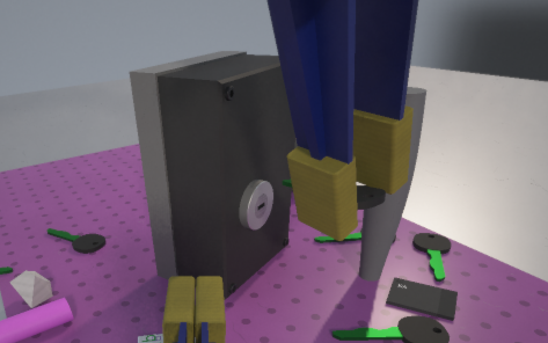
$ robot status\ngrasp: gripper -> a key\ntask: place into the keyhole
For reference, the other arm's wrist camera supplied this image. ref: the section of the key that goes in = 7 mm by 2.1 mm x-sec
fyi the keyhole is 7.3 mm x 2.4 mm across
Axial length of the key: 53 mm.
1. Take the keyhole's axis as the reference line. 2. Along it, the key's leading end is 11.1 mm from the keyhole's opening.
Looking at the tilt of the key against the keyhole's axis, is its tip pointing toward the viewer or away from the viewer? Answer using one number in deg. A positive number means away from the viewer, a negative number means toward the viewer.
21
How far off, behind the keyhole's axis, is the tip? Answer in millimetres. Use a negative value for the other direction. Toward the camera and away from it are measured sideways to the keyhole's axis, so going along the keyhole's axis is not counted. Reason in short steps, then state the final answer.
Tip at (283, 182), keyhole at (261, 206)
Gap along the axis ≈ 11.1 mm
Pushed straight in, it lands at (263, 177)
Its miss has a component of 4.4 px toward the viewer
Scale that way ≈ 0.92 px/mm
Offset = 4.4 / 0.92 = 4.8 mm
Answer: -4.8
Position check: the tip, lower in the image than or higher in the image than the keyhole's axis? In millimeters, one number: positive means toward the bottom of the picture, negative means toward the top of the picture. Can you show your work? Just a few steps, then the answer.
Tip at (283, 182), keyhole at (261, 206)
Gap along the axis ≈ 11.1 mm
Pushed straight in, it lands at (263, 177)
Its miss has a component of 28.2 px toward the top of the picture
Scale that way ≈ 2.02 px/mm
Offset = 28.2 / 2.02 = 14.0 mm
Answer: -14.0
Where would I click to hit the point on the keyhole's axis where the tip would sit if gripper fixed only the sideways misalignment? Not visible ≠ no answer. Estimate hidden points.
(280, 211)
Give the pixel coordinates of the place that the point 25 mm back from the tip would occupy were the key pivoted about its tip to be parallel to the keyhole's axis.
(332, 192)
